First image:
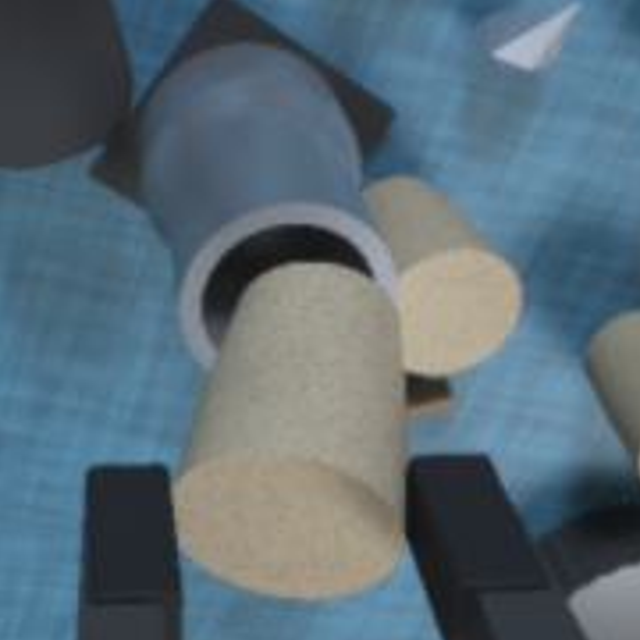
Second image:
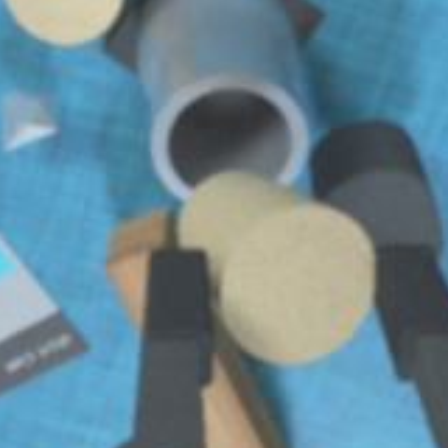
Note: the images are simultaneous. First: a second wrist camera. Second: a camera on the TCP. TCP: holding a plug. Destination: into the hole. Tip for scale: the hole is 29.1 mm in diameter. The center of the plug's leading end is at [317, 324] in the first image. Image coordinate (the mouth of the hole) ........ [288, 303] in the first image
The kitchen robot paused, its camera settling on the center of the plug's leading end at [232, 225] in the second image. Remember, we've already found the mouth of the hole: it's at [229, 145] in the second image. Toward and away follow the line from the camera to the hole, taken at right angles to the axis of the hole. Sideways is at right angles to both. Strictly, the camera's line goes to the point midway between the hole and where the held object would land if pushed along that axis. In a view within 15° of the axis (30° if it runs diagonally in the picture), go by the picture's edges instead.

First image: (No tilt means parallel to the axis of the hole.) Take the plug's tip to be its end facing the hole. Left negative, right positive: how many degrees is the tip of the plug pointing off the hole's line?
19°
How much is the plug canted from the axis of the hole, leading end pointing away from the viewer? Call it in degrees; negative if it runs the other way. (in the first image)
-9
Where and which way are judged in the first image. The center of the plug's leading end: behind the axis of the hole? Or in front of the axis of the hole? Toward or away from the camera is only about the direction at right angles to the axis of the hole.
In front
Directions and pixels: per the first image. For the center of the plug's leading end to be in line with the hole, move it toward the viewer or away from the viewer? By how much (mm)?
7 mm away
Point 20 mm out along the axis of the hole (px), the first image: [308, 367]
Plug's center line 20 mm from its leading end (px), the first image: [300, 425]
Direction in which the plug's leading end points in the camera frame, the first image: [0.23, -0.72, 0.65]
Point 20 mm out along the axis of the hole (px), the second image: [235, 189]
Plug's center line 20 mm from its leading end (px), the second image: [265, 254]
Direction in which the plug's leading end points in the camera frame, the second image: [-0.29, -0.26, 0.92]
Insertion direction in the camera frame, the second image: [-0.03, -0.50, 0.86]
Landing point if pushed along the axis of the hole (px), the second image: [225, 176]
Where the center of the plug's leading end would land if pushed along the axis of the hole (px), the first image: [295, 259]
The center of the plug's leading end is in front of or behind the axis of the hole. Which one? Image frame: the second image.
Behind
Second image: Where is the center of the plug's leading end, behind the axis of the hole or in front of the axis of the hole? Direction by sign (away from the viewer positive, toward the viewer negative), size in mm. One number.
+8
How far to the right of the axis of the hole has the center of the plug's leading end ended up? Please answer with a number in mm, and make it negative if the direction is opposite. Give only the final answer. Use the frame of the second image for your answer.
-2
